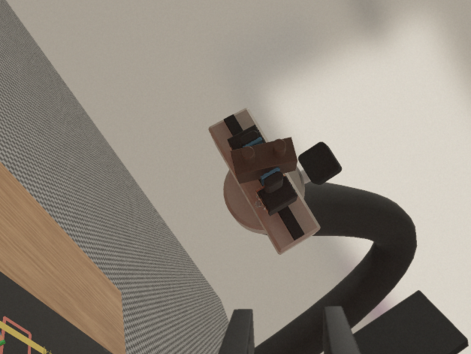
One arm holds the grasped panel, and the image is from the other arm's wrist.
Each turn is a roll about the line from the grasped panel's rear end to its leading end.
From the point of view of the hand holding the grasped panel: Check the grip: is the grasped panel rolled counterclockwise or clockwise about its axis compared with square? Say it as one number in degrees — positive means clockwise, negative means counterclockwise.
-16
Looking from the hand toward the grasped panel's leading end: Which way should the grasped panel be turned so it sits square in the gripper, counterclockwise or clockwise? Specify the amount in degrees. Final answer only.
16° clockwise
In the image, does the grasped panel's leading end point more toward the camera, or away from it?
Toward
